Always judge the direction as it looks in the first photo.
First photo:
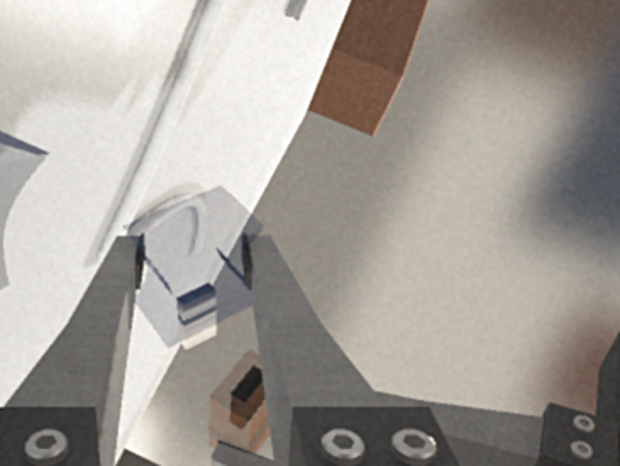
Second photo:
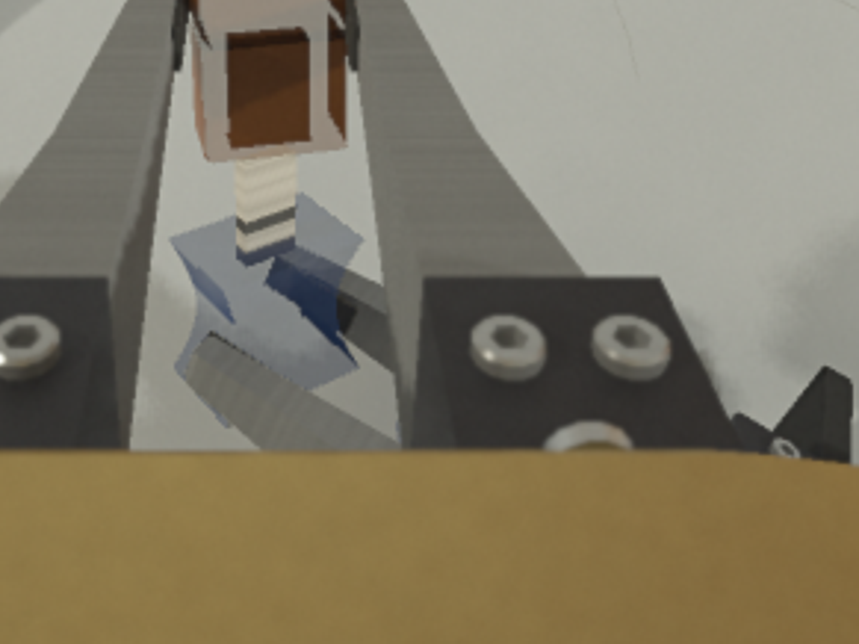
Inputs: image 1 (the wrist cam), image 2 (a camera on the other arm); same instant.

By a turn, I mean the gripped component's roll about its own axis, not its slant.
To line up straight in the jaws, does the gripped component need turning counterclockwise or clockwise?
Clockwise
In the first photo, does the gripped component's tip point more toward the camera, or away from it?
Away
